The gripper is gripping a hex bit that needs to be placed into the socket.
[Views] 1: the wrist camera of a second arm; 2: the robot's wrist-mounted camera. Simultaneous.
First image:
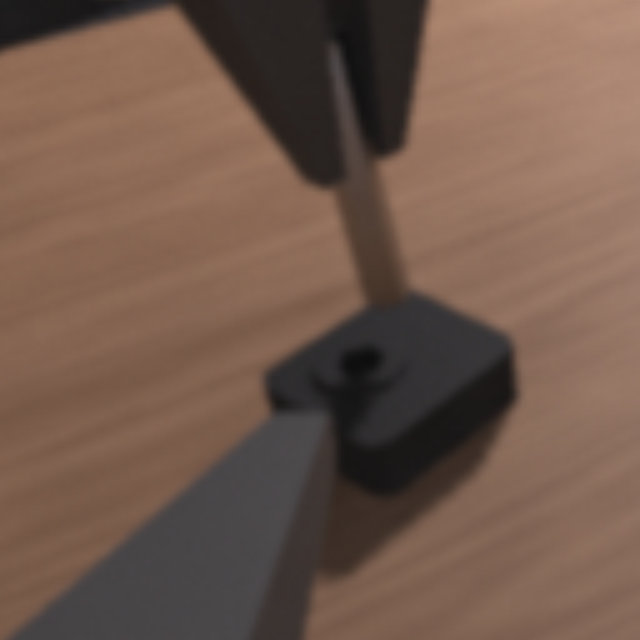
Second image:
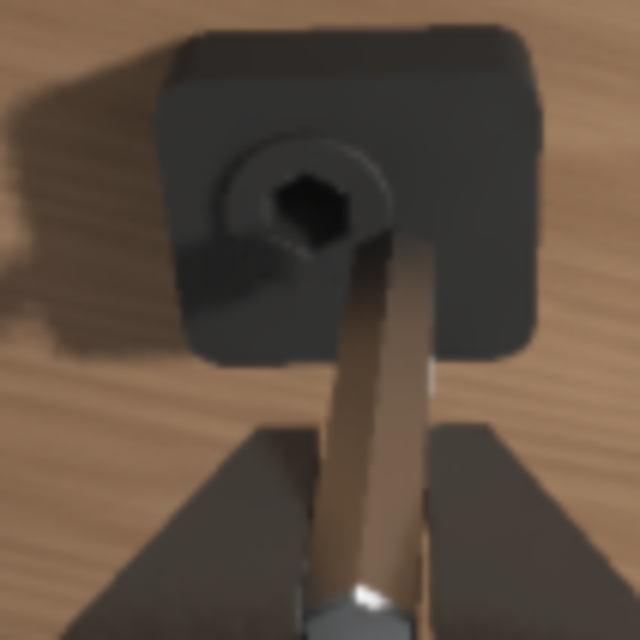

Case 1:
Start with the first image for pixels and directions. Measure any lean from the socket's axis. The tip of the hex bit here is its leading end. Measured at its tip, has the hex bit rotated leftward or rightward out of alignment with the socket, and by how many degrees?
Rightward, 4°

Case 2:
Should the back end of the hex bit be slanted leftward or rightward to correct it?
It should be slanted rightward.

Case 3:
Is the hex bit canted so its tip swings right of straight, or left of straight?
Right

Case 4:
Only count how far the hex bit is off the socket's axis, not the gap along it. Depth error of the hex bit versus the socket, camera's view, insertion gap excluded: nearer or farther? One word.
farther

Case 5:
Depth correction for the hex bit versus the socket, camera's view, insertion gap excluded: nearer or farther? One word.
nearer

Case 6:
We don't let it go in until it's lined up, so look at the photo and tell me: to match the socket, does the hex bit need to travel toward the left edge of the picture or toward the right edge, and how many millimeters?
Toward the left edge, 8 mm
